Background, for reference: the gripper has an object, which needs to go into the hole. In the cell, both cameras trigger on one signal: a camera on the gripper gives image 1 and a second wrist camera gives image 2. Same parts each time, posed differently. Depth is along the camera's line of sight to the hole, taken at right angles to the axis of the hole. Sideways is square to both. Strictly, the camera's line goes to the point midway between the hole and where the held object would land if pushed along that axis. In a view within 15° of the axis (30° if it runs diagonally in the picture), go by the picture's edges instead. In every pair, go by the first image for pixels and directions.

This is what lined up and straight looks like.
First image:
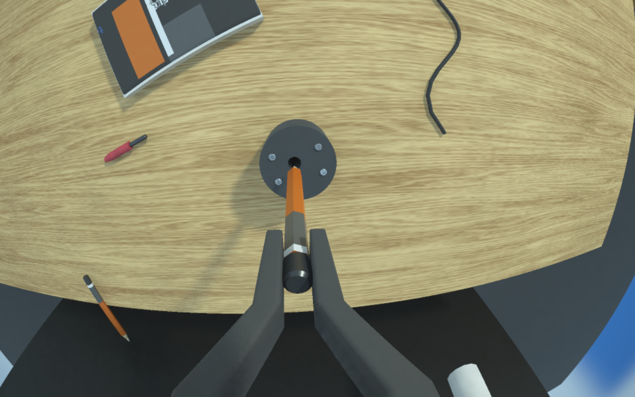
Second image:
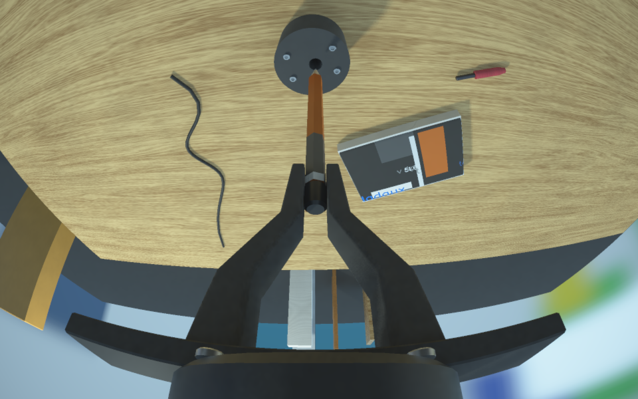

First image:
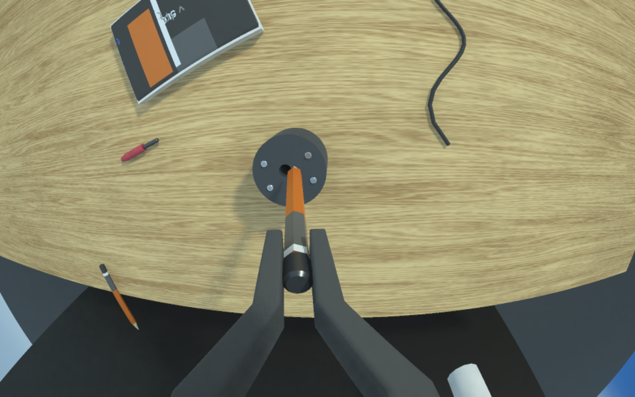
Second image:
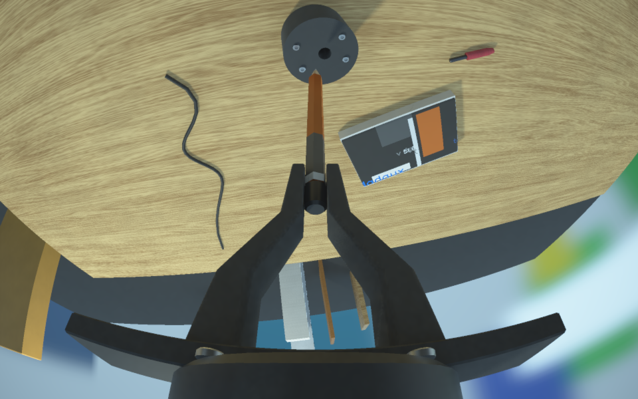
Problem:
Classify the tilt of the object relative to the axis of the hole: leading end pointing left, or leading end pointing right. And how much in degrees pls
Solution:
Left, 8 deg
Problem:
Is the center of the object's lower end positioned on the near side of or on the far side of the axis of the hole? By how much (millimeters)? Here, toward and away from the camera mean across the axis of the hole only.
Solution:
Near side, 9 mm
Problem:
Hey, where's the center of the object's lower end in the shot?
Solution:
(294, 167)

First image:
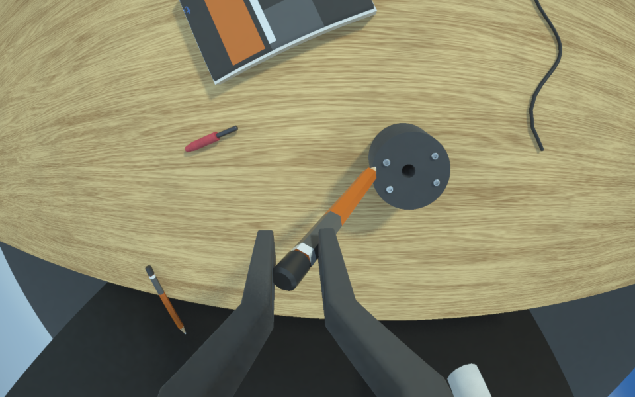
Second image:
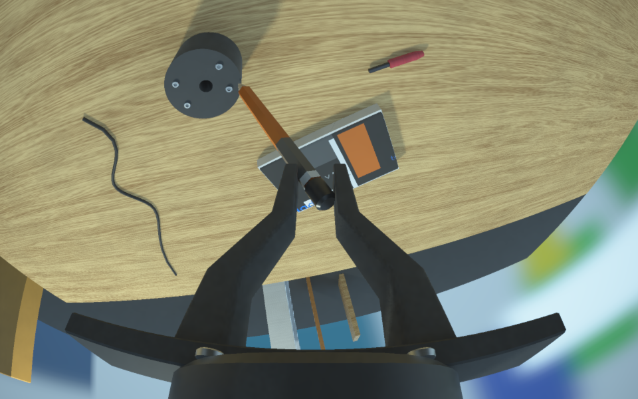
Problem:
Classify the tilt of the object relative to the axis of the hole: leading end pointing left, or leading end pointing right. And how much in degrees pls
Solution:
Right, 16 deg
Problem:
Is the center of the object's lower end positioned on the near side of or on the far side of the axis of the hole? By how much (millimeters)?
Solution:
Near side, 11 mm
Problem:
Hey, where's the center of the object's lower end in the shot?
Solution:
(375, 167)

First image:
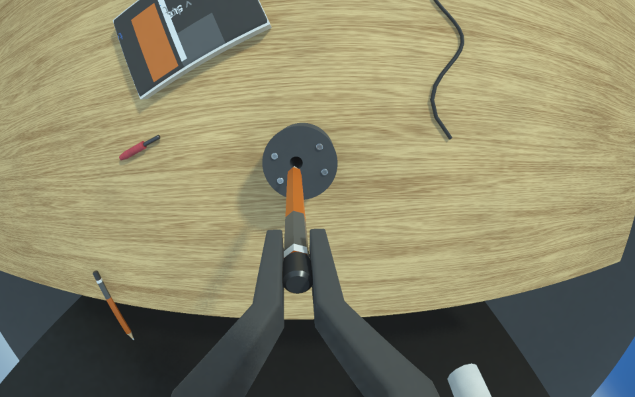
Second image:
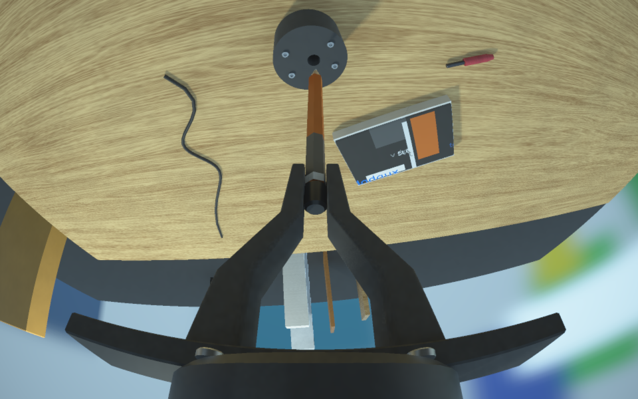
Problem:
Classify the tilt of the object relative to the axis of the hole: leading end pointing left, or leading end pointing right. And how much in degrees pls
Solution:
Left, 5 deg
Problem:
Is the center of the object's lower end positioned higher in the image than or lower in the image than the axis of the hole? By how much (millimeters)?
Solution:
0 mm
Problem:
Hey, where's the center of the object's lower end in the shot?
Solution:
(294, 167)
